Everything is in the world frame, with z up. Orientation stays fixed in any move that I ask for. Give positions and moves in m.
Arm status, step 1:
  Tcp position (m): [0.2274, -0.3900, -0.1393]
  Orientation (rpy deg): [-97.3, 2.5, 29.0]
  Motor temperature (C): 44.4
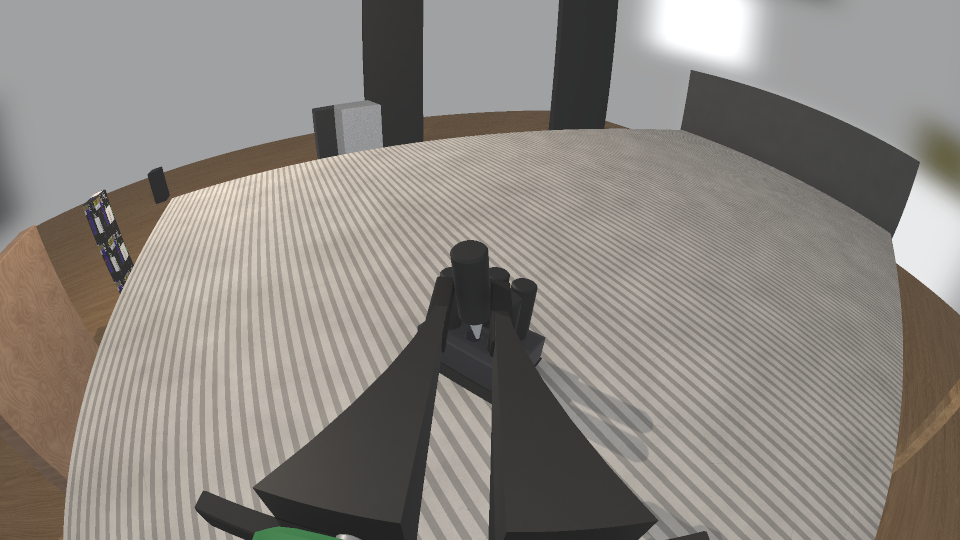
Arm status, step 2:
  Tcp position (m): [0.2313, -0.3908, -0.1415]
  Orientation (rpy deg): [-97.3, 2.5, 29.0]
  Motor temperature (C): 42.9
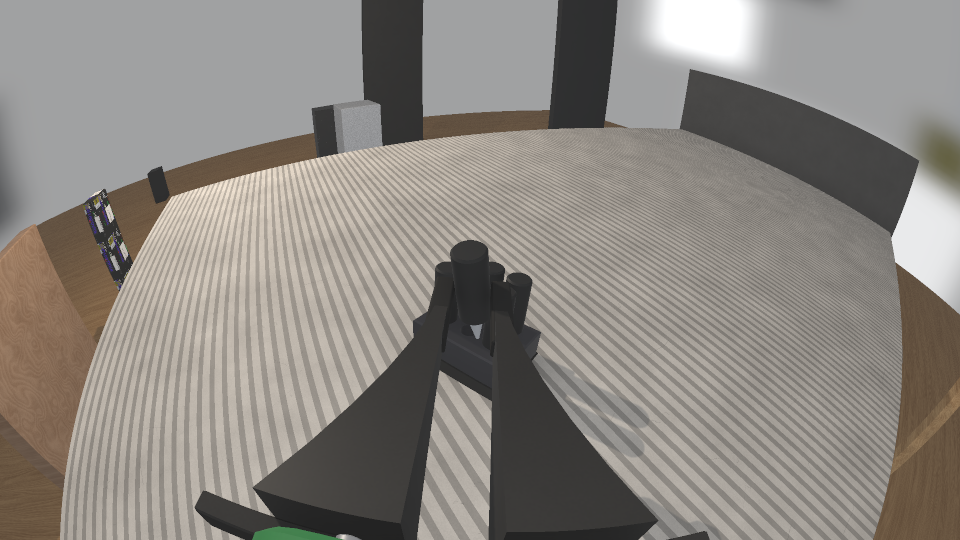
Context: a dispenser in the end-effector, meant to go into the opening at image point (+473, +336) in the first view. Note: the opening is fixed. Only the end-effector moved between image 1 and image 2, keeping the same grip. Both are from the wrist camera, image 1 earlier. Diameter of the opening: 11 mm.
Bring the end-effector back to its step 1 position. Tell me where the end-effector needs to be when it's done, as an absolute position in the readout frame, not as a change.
[0.2274, -0.3900, -0.1393]
